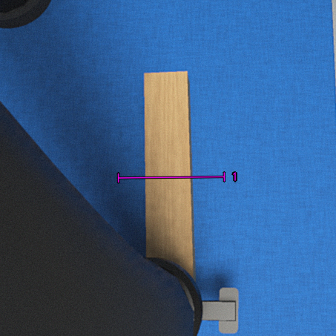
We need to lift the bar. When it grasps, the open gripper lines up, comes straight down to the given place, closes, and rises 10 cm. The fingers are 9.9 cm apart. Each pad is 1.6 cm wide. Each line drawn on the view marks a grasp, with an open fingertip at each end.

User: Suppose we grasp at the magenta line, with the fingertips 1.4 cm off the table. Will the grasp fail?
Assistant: No.
